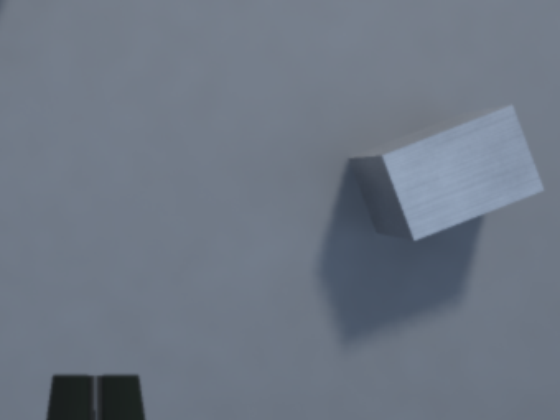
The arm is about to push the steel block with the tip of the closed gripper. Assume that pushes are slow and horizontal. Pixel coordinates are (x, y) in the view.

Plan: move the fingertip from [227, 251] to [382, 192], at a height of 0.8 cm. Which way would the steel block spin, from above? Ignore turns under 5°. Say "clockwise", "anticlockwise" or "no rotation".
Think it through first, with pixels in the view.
In the view, it goes mostly right.
The center of mass is at [439, 173]. Projected to the push's height, it's at [431, 173].
The push's line passes through the center of mass.
Pushing right, through the center of mass, slides it with almost no turn.
Answer: no rotation
